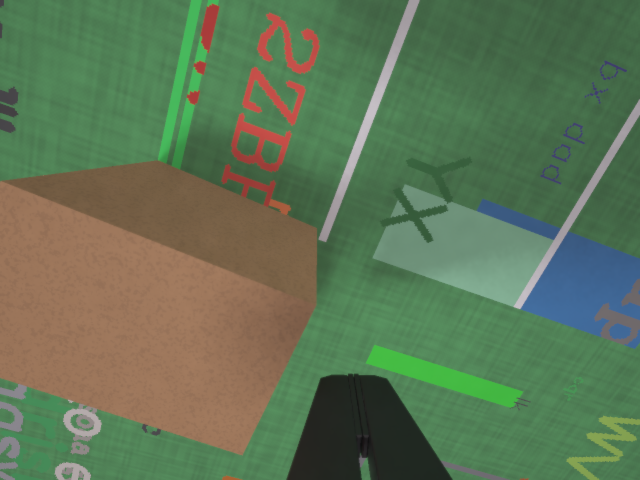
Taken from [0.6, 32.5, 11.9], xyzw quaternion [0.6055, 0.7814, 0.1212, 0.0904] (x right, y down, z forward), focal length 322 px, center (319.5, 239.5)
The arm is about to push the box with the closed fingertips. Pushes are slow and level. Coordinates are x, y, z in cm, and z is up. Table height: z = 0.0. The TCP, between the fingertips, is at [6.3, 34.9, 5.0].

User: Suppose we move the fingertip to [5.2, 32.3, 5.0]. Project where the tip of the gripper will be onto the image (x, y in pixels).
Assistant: [263, 325]

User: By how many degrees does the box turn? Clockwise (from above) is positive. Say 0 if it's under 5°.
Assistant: -9

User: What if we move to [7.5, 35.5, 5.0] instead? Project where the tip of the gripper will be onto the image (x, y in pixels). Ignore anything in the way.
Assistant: [359, 424]

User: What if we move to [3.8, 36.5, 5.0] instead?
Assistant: [442, 314]

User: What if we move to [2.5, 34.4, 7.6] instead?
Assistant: [408, 296]

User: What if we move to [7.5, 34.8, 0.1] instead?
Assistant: [330, 320]
